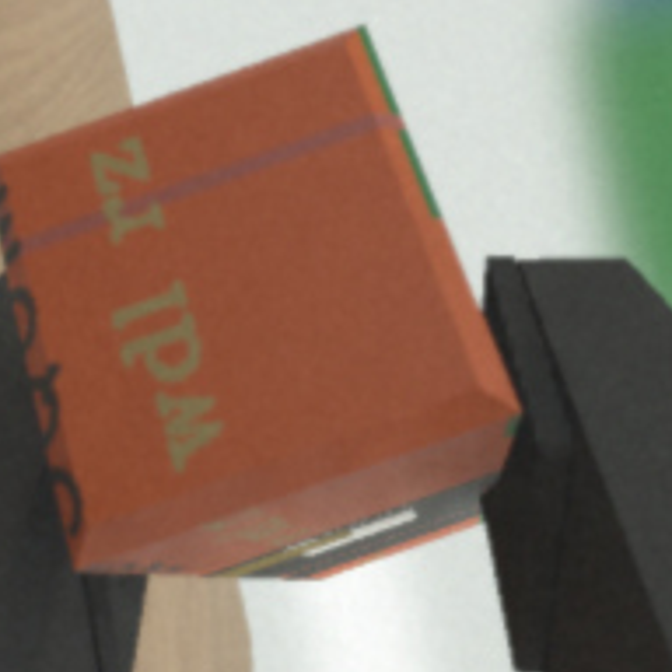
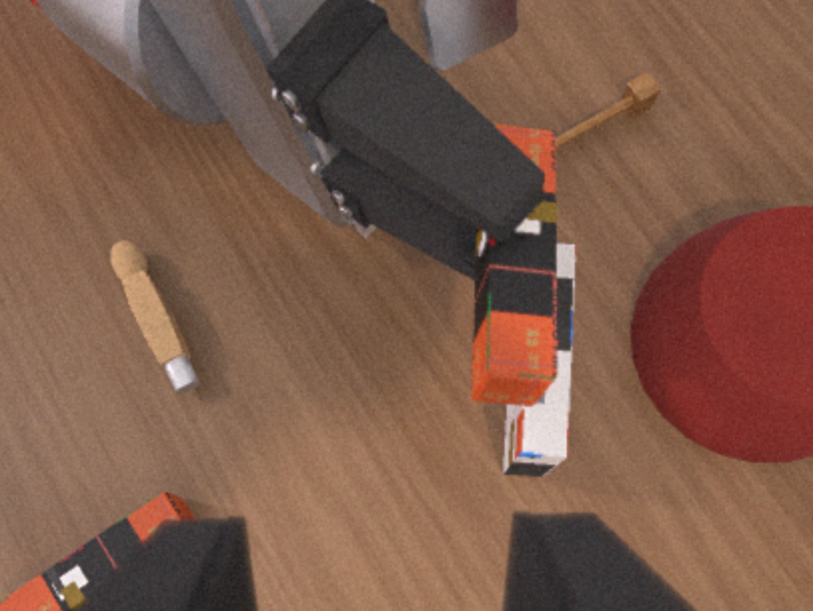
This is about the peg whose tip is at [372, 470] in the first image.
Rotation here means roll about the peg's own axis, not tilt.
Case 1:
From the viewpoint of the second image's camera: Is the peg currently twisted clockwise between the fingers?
Yes
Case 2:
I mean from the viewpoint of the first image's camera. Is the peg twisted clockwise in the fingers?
No
